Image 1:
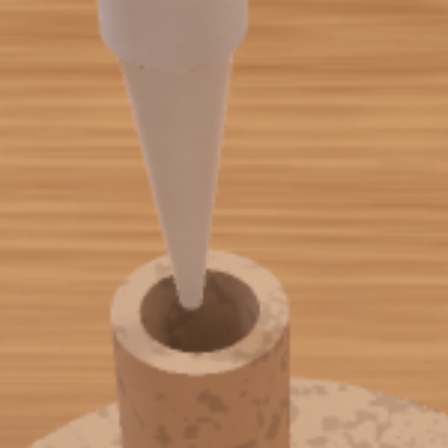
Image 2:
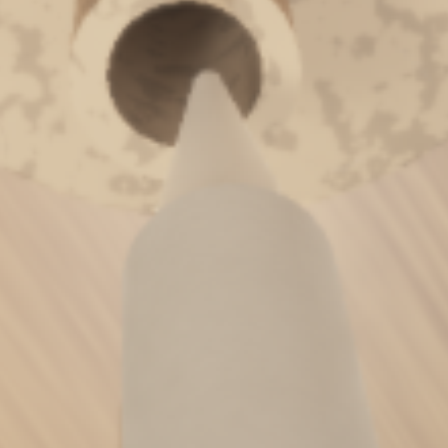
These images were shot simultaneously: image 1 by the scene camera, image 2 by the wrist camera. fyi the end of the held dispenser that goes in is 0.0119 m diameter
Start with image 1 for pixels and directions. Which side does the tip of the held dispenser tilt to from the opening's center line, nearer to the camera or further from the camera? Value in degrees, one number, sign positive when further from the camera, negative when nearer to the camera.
1
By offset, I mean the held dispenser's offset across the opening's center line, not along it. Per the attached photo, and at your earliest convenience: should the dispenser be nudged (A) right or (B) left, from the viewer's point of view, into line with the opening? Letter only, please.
A
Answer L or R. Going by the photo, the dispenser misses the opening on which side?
L
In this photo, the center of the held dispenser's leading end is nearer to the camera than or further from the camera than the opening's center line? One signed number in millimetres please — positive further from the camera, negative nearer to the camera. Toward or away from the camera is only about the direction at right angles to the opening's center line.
-1.6
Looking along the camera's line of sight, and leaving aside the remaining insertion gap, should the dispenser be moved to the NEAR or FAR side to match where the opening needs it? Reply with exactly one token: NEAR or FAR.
FAR
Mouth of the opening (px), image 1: [199, 310]
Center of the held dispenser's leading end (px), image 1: [191, 301]
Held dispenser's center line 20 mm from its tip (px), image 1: [182, 160]
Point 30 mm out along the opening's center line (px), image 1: [189, 93]
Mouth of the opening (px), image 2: [185, 74]
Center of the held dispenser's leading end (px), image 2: [207, 84]
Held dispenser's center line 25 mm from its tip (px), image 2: [221, 207]
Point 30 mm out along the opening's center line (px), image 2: [192, 222]
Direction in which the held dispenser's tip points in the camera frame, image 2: [-0.12, -0.27, 0.96]
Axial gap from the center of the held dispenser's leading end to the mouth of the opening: 3.0 mm
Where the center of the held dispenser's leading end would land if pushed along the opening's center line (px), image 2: [206, 72]
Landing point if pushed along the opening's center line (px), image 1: [191, 321]
